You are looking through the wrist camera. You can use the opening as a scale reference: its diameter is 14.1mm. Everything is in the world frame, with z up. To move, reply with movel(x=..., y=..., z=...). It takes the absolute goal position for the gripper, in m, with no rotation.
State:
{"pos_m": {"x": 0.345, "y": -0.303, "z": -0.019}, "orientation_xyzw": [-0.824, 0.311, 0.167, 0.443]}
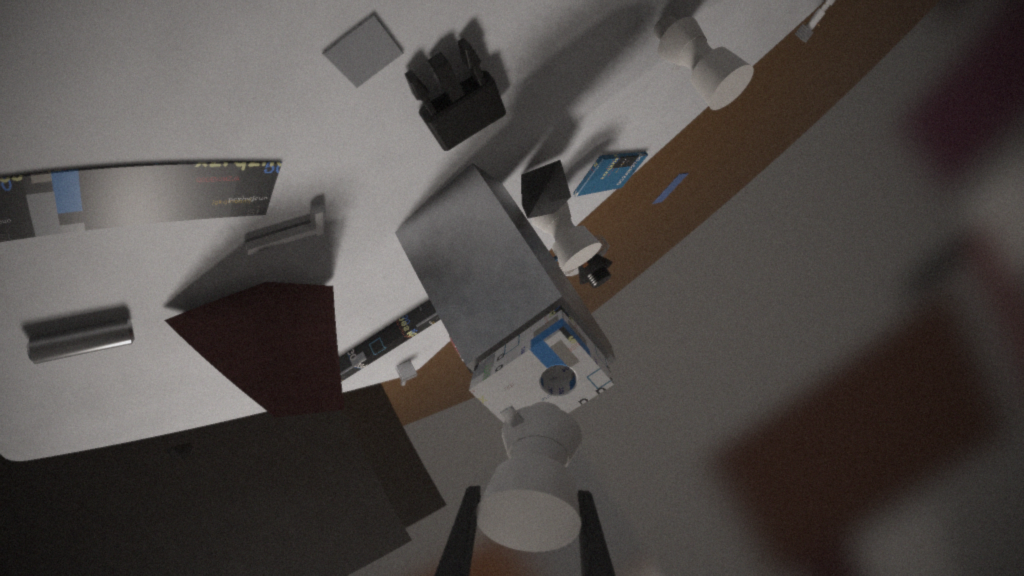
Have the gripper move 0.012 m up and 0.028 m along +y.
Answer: movel(x=0.345, y=-0.275, z=-0.007)

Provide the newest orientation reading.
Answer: [-0.824, 0.311, 0.167, 0.443]
